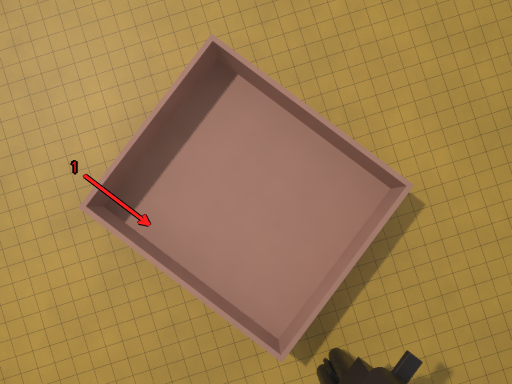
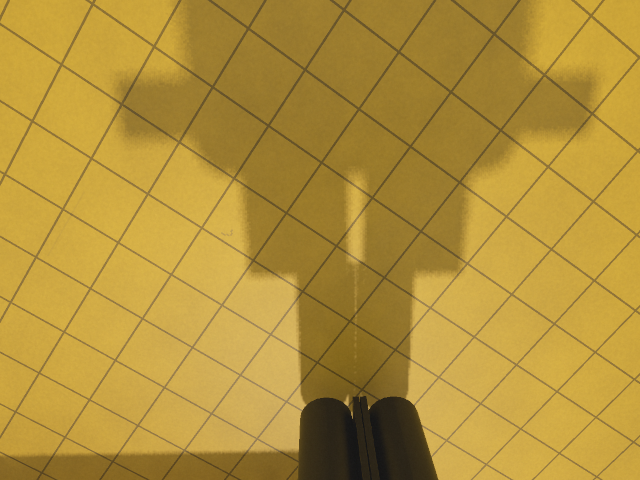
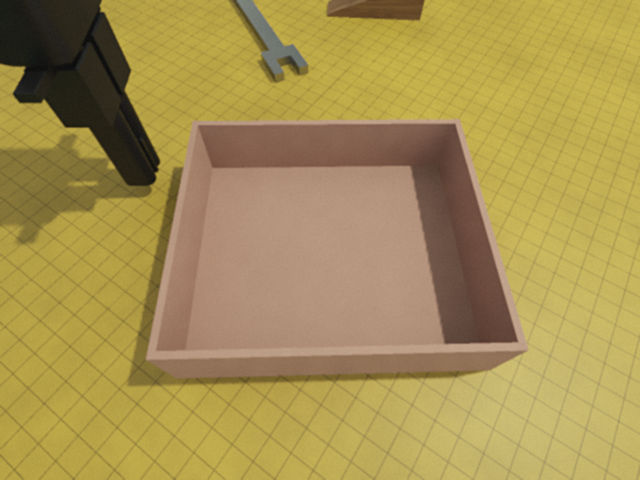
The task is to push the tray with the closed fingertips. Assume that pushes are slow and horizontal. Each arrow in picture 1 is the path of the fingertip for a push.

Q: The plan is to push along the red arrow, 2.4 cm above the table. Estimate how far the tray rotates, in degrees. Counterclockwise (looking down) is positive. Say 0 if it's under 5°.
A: 14

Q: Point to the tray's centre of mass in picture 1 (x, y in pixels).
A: [247, 197]
